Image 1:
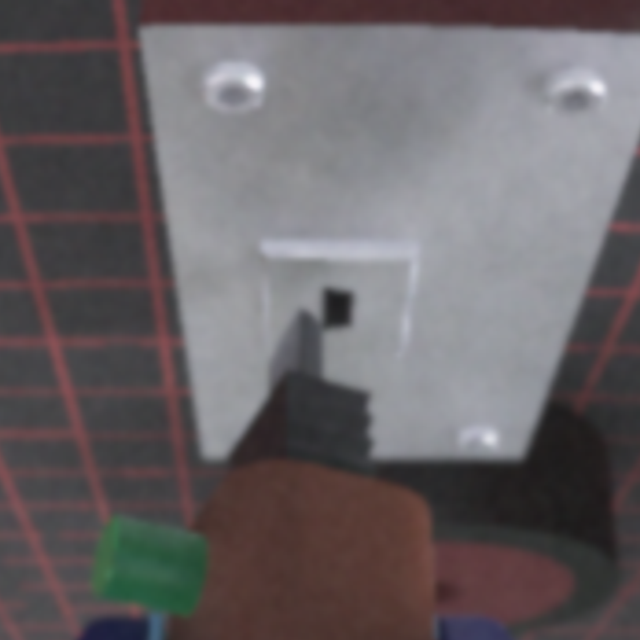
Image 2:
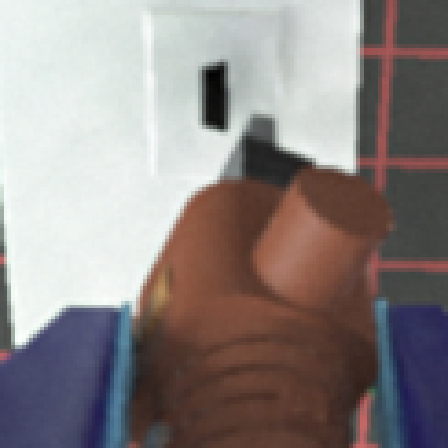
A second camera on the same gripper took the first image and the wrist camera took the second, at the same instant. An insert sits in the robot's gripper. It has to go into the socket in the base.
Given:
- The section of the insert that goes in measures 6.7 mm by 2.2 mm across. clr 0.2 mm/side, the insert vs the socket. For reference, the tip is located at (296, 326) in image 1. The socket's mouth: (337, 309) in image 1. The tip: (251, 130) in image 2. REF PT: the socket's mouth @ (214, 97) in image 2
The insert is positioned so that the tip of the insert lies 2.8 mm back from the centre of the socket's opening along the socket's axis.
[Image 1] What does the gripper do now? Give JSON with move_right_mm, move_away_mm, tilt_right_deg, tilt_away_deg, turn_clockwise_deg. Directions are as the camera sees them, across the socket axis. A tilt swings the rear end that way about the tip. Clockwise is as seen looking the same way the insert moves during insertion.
{"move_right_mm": 3.3, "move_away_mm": 2.1, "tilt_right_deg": 0, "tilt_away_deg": 11, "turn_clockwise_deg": -24}
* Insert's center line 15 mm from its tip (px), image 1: (297, 485)
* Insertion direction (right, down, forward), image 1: [0.00, -0.93, 0.36]
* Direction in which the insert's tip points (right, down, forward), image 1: [0.00, -0.84, 0.54]
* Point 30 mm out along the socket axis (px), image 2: (204, 261)
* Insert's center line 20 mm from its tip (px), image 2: (250, 280)
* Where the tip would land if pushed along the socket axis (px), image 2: (251, 118)
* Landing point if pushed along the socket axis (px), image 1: (296, 296)
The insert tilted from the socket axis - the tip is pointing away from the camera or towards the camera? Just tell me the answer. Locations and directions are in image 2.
Towards
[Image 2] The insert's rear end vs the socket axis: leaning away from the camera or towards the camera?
Away
